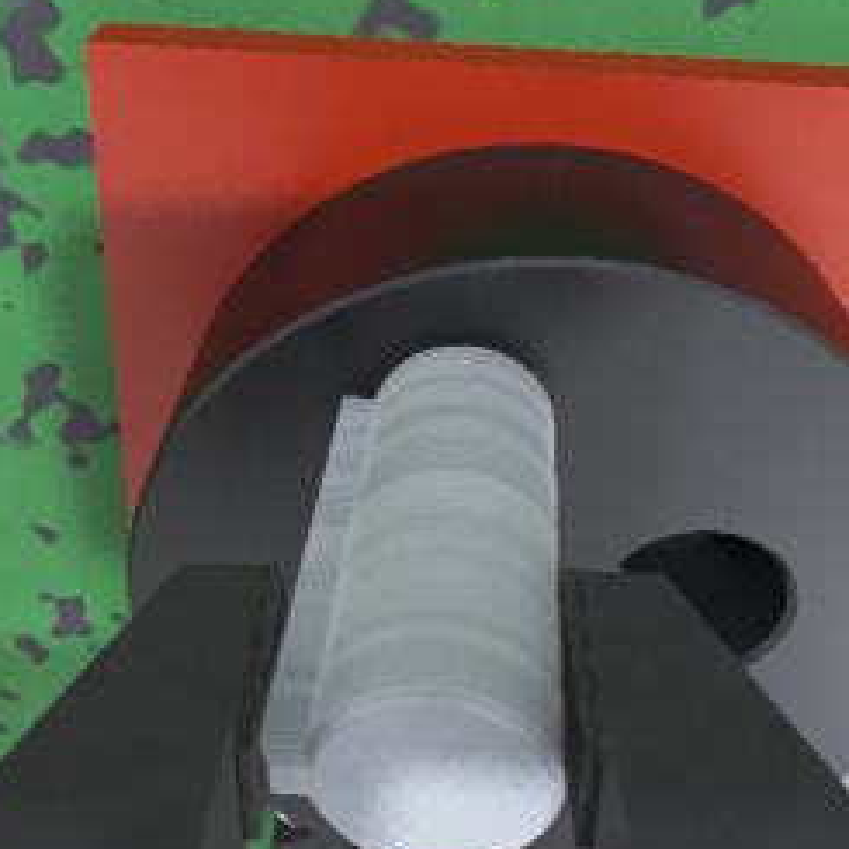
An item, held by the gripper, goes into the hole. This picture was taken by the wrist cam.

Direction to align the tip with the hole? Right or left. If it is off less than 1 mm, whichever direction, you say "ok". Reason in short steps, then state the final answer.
Tip at x=463, y=418, hole at x=696, y=608
Gap along the axis ≈ 0.6 mm
Pushed straight in, it lands at x=463, y=414
Its miss has a component of 203.6 px left
Scale that way ≈ 10.41 px/mm
Offset = 203.6 / 10.41 = 19.6 mm
Answer: right

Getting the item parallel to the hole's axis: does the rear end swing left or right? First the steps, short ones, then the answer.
Tip at x=463, y=418
30 mm back along its center line: x=441, y=663
If it were straight, that would be at x=461, y=661
The difference has a component of 20.1 px left
At about 14.31 px/mm, that's 20.1 / 14.31 = 1.4 mm
Its rear end leans asin(1.4 / 30) = 3° that way, so its tip points right
Answer: right

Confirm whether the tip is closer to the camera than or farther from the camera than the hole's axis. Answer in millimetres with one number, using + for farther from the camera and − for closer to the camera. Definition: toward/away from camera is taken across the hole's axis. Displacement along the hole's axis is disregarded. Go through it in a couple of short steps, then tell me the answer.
Tip at x=463, y=418, hole at x=696, y=608
Gap along the axis ≈ 0.6 mm
Pushed straight in, it lands at x=463, y=414
Its miss has a component of 219.3 px closer to the camera
Scale that way ≈ 8.11 px/mm
Offset = 219.3 / 8.11 = 27.0 mm
Answer: -27.0

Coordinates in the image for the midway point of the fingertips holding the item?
x=421, y=607

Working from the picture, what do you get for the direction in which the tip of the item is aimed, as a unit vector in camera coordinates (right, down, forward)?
[0.09, -0.51, 0.86]

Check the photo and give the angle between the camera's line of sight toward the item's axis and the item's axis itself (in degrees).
35

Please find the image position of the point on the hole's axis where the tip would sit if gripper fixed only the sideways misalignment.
x=697, y=612
